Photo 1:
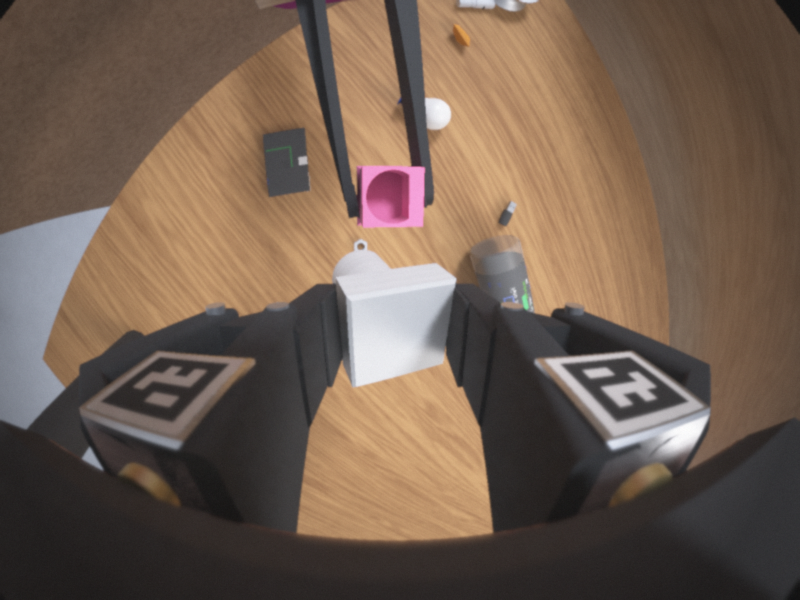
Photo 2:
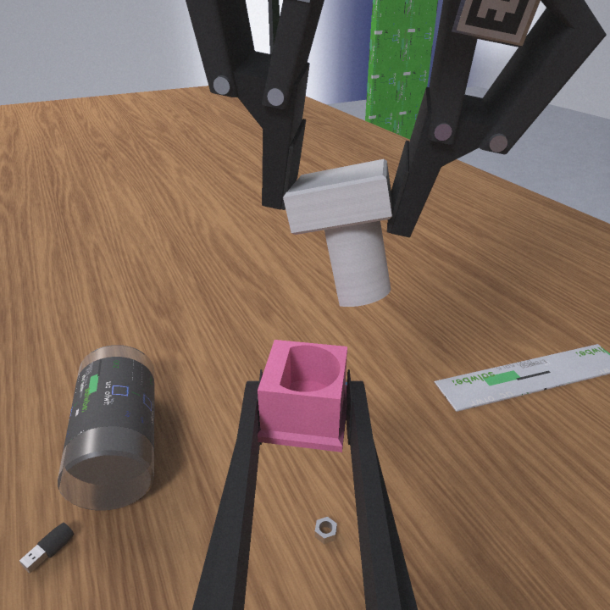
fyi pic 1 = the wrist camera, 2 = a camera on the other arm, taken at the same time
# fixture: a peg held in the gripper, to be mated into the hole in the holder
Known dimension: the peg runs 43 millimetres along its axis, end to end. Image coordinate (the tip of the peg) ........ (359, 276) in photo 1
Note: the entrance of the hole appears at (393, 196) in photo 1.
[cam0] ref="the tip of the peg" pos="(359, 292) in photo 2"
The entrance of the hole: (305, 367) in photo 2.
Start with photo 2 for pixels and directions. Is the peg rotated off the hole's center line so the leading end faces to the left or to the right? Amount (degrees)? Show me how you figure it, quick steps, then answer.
Leading end at (359, 292)
30 mm back along its center line: (344, 212)
If it were straight, that would be at (364, 216)
The difference has a component of 19.6 px to the left
At about 3.0 px/mm, that's 19.6 / 3.0 = 6.5 mm
Its back end leans asin(6.5 / 30) = 13° that way, so its leading end points to the right
=> 13 degrees right

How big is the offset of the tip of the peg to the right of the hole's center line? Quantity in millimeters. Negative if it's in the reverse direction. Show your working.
Leading end at (359, 292), hole at (305, 367)
Gap along the axis ≈ 10.7 mm
Pushed straight in, it lands at (357, 316)
Its miss has a component of 50.6 px to the right
Scale that way ≈ 2.85 px/mm
Offset = 50.6 / 2.85 = 17.8 mm
=> 17.8

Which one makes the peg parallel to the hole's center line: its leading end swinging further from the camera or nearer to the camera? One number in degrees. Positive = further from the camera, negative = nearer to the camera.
10

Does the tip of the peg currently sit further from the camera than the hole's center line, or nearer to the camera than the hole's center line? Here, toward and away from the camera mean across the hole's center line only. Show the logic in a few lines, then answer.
Leading end at (359, 292), hole at (305, 367)
Gap along the axis ≈ 10.7 mm
Pushed straight in, it lands at (357, 316)
Its miss has a component of 52.2 px further from the camera
Scale that way ≈ 1.75 px/mm
Offset = 52.2 / 1.75 = 29.8 mm
=> further

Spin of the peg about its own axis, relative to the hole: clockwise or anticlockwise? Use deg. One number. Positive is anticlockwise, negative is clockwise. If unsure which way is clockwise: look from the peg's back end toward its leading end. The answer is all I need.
1

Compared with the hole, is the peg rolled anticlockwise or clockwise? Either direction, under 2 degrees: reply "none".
none
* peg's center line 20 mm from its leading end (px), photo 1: (376, 300)
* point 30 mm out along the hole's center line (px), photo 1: (408, 199)
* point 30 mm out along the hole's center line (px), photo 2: (304, 289)
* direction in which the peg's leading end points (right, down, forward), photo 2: [0.21, 0.90, 0.39]
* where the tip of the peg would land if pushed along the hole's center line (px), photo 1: (358, 269)
